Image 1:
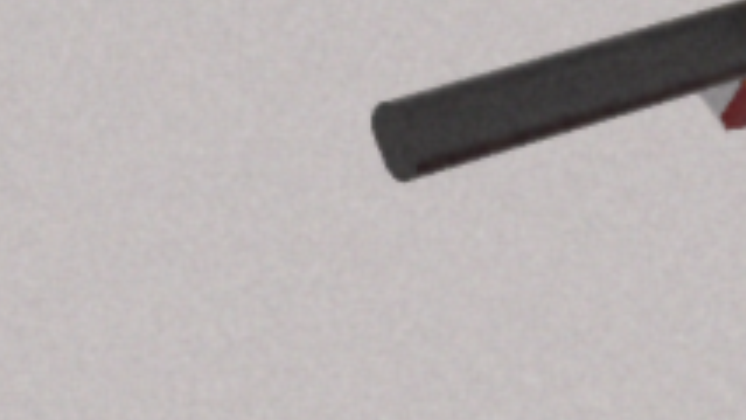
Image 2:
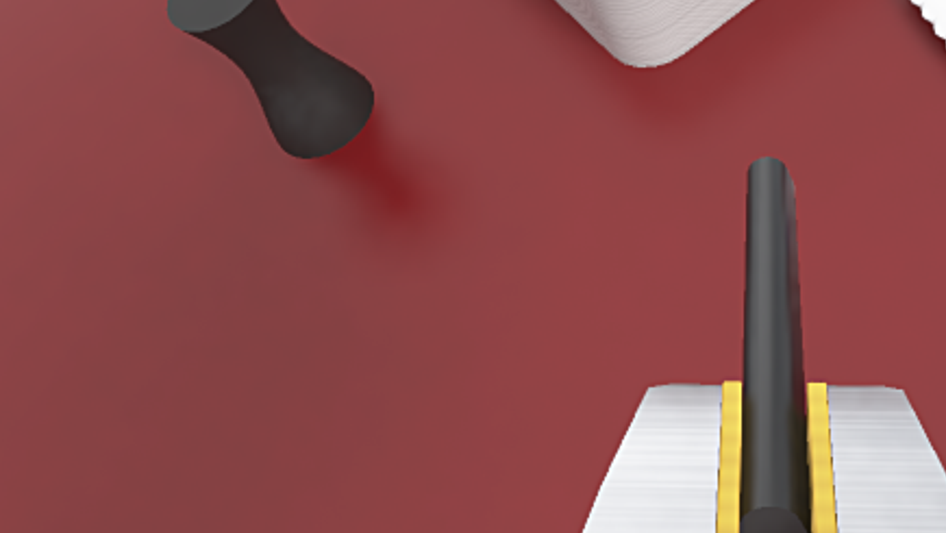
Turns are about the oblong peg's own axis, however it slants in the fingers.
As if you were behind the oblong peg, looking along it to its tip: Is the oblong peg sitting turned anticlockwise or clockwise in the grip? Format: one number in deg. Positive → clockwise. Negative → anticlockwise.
-22

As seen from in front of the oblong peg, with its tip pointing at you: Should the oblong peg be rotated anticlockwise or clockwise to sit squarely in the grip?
anticlockwise

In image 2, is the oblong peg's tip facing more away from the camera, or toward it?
away

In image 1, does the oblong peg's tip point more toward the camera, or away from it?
toward
